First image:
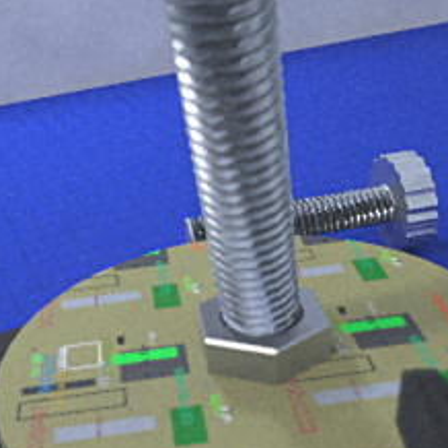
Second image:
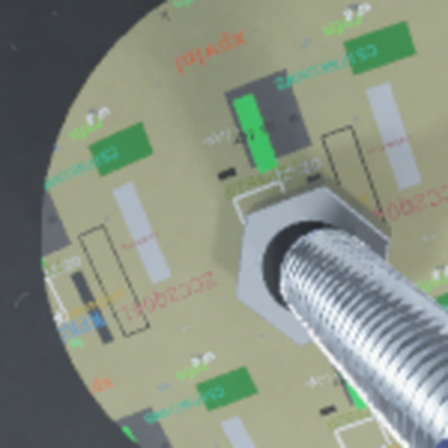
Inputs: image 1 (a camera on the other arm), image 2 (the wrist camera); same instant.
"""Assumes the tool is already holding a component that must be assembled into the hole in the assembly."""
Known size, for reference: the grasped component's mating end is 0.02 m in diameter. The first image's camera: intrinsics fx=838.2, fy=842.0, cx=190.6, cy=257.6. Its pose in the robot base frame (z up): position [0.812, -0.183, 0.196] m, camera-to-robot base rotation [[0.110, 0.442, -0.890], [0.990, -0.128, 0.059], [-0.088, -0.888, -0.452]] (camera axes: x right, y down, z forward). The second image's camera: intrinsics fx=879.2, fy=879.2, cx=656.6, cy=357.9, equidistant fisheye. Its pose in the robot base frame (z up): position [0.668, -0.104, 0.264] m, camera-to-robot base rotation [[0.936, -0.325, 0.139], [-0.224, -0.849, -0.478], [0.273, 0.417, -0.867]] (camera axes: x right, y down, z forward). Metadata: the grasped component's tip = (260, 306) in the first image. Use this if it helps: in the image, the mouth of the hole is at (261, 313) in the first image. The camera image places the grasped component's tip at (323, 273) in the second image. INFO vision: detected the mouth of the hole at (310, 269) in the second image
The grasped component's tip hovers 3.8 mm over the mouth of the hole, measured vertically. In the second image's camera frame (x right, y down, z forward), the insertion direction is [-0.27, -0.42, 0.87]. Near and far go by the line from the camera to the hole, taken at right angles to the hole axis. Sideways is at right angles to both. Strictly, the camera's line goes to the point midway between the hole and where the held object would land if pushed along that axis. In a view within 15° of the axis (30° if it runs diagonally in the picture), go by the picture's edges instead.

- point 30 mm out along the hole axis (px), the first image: (255, 204)
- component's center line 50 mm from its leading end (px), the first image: (240, 153)
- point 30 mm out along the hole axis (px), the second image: (296, 324)
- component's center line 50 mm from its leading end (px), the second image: (413, 362)
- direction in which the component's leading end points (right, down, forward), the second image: [-0.60, -0.36, 0.71]
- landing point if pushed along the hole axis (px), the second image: (325, 267)
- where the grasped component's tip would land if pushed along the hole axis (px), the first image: (261, 319)
